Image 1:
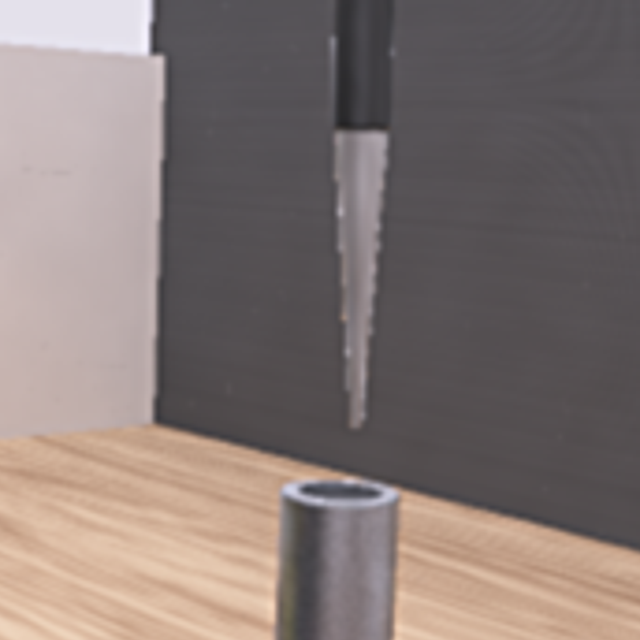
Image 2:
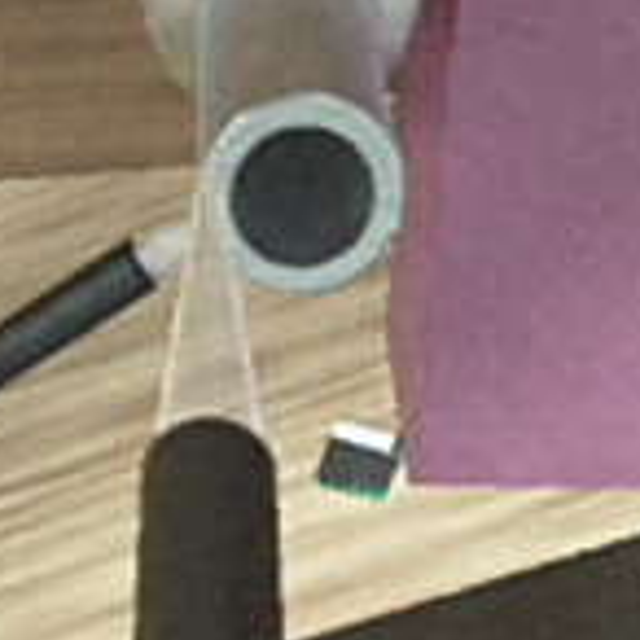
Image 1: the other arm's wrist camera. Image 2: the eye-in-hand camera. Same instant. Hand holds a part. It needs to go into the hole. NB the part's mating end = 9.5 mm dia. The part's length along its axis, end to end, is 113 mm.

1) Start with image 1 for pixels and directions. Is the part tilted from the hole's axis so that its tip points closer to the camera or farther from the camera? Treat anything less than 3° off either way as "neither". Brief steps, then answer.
If it were straight, the part would be seen about 80° from end-on
It's seen about 80° from end-on
Its back end leans 80 - 80 = 0°
So: neither
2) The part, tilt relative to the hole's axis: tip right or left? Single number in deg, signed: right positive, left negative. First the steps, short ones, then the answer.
Tip at (355, 427)
50 mm back along its center line: (360, 156)
If it were straight, that would be at (368, 156)
The difference has a component of 7.9 px left
At about 5.51 px/mm, that's 7.9 / 5.51 = 1.4 mm
Its back end leans asin(1.4 / 50) = 2° that way, so its tip points right
So: 2
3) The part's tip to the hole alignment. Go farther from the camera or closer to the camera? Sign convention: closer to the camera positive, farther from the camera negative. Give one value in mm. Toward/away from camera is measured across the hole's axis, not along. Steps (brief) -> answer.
Image 1: tip at (355, 427), hole at (340, 491)
Image 2: tip at (208, 174), hole at (302, 198)
Let g be the gap along the axis, d the offset away from image 1's camera, and s the offset to the right in image 1
s ≈ 2.3 mm
In image 1 it looks 12.0 mm out along the axis: 0.98 g + 0.21 d = 12.0
In image 2 it looks -9.1 mm across the axis (right is positive): -0.87 d + 0.49 s = -9.1
Solving: g = 9.7 mm, d = 11.8 mm
So: 11.8
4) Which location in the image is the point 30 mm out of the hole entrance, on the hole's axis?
(348, 325)
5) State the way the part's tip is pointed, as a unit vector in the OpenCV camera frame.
[-0.01, 0.99, 0.13]
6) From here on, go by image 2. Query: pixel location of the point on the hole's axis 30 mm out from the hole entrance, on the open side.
(314, 330)
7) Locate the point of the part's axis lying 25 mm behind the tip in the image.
(208, 294)
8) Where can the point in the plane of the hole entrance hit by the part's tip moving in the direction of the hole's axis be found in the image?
(208, 136)
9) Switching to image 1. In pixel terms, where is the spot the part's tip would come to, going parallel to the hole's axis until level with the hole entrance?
(353, 479)
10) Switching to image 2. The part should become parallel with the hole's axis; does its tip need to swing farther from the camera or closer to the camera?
farther
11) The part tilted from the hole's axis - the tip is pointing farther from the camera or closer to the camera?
closer
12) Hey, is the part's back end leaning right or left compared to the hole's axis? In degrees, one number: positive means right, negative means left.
0
